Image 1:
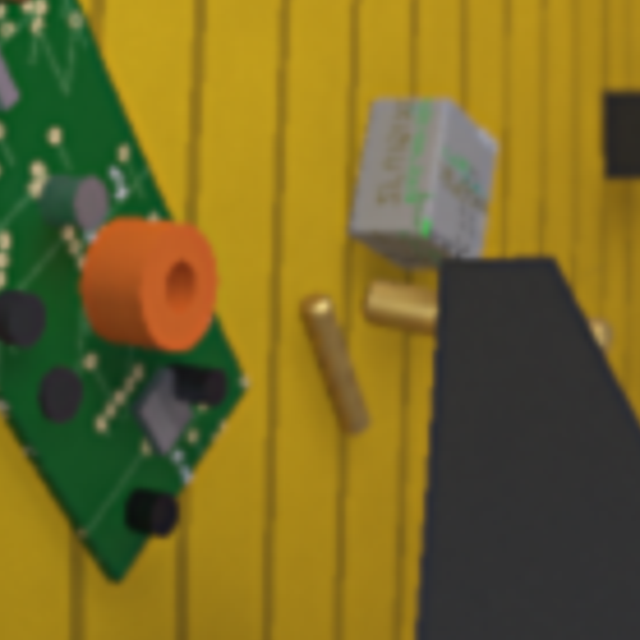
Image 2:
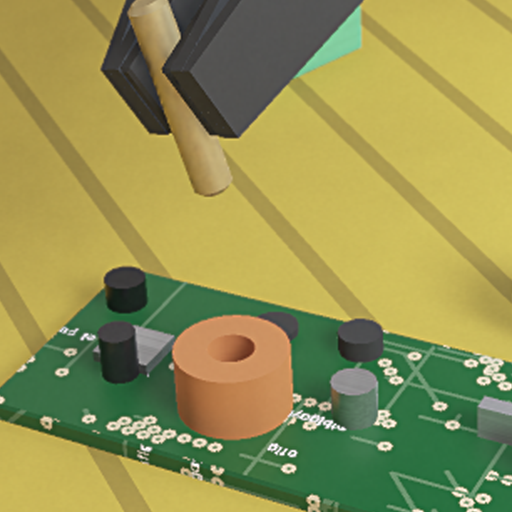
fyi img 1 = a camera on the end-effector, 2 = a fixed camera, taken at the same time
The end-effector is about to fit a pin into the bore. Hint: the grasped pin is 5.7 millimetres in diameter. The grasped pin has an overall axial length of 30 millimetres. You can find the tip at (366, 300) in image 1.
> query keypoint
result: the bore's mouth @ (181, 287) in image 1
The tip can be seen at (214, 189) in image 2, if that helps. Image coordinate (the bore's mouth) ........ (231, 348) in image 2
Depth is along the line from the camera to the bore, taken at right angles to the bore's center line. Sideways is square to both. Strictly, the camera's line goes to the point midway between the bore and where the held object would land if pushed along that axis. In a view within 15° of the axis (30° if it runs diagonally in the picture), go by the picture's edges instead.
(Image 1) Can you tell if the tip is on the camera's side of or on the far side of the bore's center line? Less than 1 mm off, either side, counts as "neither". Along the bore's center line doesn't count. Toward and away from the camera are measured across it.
neither

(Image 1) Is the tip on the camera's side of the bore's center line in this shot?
No

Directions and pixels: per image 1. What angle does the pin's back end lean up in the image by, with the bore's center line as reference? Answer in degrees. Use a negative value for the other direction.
-7

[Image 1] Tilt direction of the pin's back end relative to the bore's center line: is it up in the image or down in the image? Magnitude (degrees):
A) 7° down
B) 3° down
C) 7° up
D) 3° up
A

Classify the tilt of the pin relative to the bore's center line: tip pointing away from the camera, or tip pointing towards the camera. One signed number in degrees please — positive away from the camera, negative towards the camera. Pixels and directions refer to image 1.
-13

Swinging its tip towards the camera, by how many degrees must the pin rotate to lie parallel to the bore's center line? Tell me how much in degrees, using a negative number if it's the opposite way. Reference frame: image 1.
-13
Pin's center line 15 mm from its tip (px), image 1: (486, 323)
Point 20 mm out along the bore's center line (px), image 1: (312, 299)
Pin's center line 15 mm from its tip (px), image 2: (180, 96)
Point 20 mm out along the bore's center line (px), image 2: (222, 230)
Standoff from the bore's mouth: 27.1 mm
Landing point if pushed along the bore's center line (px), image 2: (227, 350)
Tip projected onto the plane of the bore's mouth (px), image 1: (184, 284)

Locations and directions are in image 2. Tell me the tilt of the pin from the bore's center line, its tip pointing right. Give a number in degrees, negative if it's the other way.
14

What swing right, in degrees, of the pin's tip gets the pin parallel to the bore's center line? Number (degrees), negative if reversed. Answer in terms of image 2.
-14
